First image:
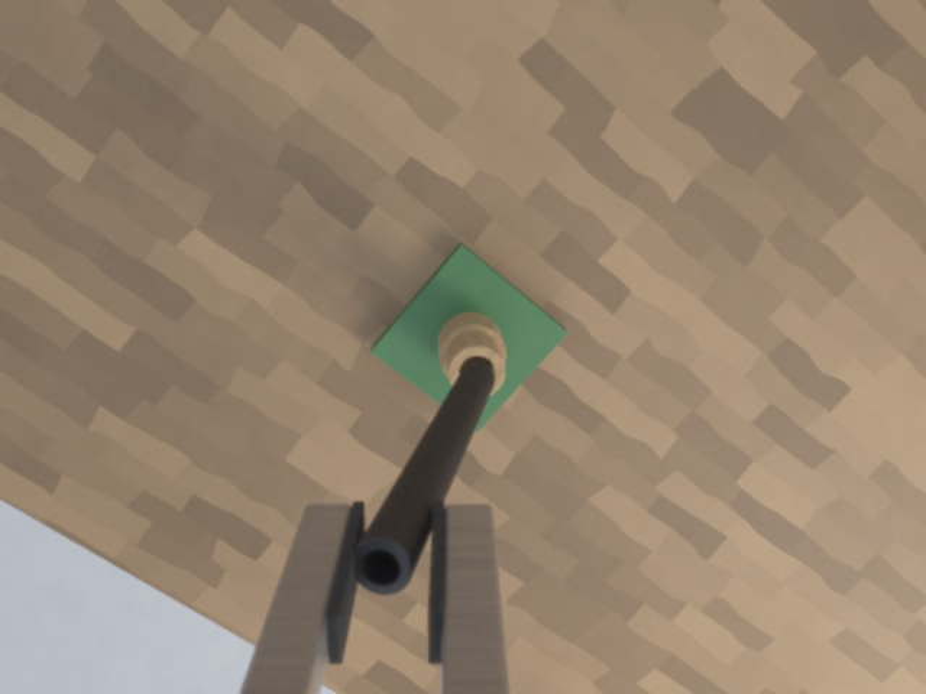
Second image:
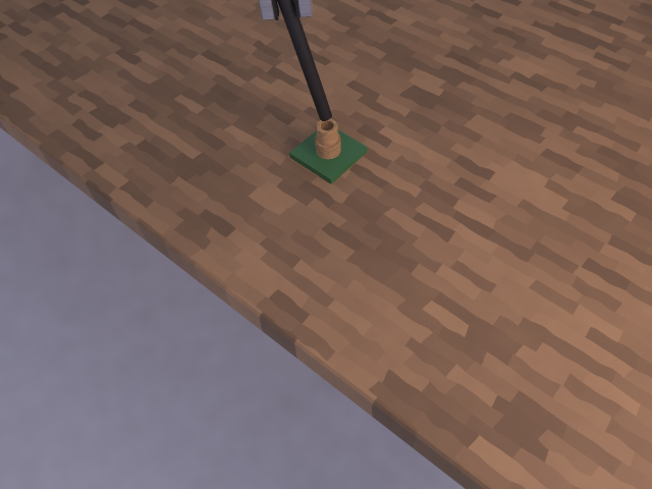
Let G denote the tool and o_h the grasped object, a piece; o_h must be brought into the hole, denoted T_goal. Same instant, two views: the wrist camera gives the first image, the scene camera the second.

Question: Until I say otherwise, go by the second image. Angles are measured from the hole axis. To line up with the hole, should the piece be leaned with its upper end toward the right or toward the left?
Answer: Its upper end should be leaned toward the right.
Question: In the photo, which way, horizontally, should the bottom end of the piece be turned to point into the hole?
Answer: Left
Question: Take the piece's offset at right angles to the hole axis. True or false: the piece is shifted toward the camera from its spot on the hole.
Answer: False
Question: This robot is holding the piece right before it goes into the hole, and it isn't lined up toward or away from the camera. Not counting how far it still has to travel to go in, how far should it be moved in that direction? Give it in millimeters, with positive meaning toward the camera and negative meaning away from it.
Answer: +1.3 mm
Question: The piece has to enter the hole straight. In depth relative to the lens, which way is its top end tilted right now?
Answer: Away from the lens
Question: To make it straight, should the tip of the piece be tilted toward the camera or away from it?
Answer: The tip should be tilted 5.5° away from the camera.
